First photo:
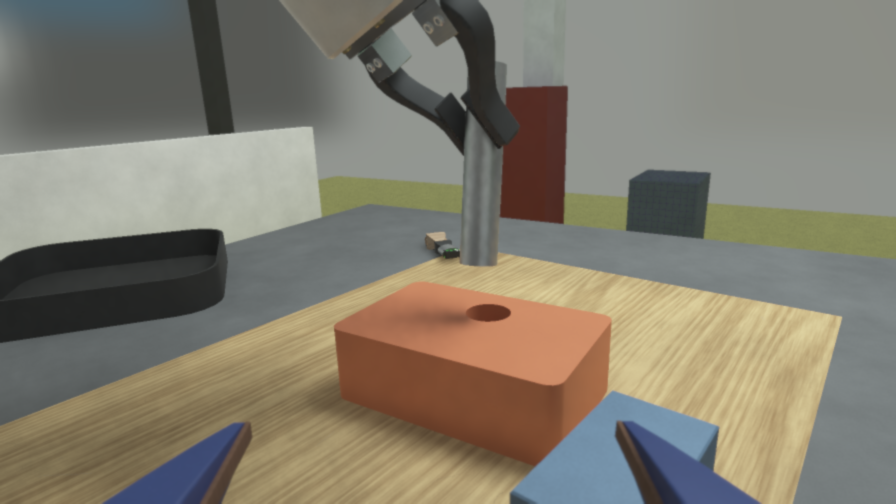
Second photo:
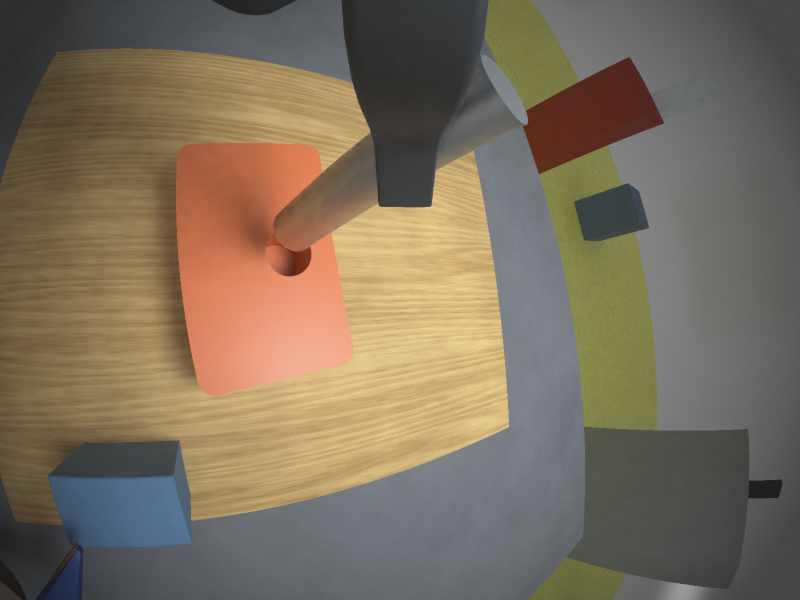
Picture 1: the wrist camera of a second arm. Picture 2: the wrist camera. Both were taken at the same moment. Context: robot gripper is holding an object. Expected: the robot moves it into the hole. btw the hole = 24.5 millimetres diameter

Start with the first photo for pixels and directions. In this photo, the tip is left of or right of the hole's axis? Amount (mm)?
left, 4.9 mm
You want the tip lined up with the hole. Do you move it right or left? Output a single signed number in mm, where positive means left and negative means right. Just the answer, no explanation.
-4.9
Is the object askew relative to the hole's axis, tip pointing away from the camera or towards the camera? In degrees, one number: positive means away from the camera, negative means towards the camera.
-10
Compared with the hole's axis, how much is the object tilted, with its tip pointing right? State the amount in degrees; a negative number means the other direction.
-3
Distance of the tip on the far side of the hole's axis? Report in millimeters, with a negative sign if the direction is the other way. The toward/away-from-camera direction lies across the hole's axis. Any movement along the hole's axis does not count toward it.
-3.6
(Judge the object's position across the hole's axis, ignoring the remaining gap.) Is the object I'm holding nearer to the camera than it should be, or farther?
It's nearer than it should be.
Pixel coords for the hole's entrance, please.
x=488, y=312
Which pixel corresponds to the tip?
x=478, y=263
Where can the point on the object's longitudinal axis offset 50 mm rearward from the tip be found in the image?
x=482, y=165
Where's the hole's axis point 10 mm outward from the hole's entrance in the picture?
x=488, y=295
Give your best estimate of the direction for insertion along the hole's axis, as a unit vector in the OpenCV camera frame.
[0.03, 0.96, 0.29]
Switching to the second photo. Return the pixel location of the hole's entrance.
x=288, y=252
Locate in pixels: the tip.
x=294, y=229
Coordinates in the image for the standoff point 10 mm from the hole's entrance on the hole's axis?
x=294, y=246
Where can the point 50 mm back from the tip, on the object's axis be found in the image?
x=368, y=173
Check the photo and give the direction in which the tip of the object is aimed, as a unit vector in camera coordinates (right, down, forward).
[-0.69, 0.19, 0.69]
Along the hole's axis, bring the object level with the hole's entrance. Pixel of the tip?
x=277, y=248
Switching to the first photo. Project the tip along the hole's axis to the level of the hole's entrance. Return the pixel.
x=479, y=315
